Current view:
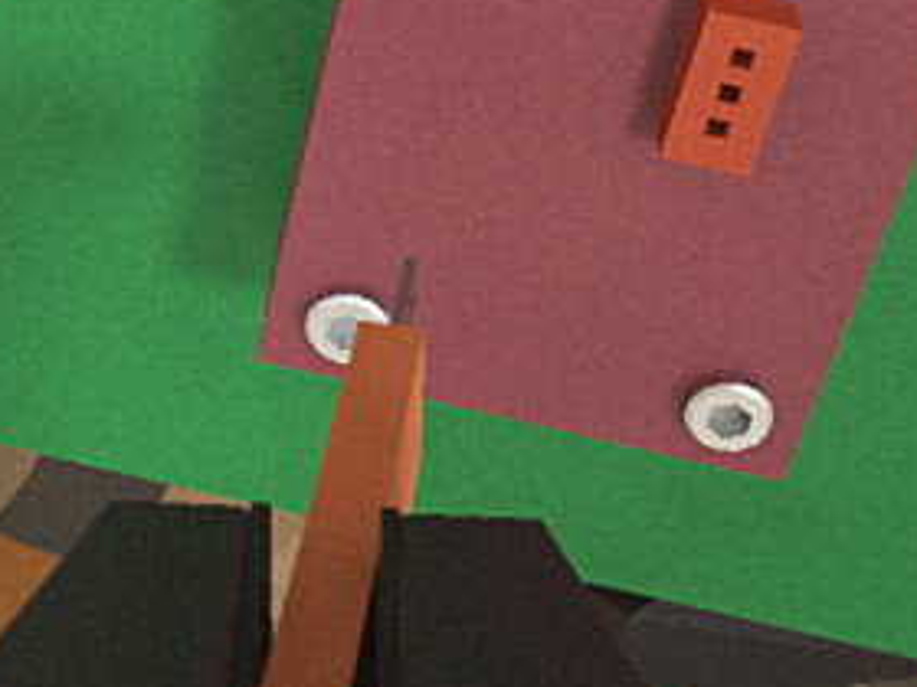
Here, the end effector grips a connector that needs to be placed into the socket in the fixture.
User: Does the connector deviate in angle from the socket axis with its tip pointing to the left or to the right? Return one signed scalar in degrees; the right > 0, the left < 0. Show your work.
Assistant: Tip at x=410, y=299
20 mm back along its center line: x=352, y=556
If it were straight, that would be at x=389, y=570
The difference has a component of 35.6 px to the left
At about 20.85 px/mm, that's 35.6 / 20.85 = 1.7 mm
Its tail end leans asin(1.7 / 20) = 5° that way, so its tip points to the right
Answer: 5
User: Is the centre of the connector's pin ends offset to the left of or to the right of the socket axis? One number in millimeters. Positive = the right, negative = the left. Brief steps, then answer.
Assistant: Tip at x=410, y=299, socket at x=729, y=95
Gap along the axis ≈ 10.3 mm
Pushed straight in, it lands at x=419, y=193
Its miss has a component of 314.9 px to the left
Scale that way ≈ 16.49 px/mm
Offset = 314.9 / 16.49 = 19.1 mm
Answer: -19.1
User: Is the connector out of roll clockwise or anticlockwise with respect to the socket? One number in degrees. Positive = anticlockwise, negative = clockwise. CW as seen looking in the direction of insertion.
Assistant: 11
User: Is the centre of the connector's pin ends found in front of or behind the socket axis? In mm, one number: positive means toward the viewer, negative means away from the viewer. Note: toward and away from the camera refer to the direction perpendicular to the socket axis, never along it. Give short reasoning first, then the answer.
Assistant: Tip at x=410, y=299, socket at x=729, y=95
Gap along the axis ≈ 10.3 mm
Pushed straight in, it lands at x=419, y=193
Its miss has a component of 90.6 px away from the viewer
Scale that way ≈ 13.7 px/mm
Offset = 90.6 / 13.7 = 6.6 mm
Answer: -6.6
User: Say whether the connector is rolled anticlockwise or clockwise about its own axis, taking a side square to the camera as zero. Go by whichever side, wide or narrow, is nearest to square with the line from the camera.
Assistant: anticlockwise
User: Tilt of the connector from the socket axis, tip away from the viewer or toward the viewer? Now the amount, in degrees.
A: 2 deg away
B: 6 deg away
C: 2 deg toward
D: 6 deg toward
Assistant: A
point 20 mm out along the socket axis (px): x=772, y=313
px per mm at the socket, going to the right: 17.1
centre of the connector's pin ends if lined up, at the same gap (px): x=749, y=198
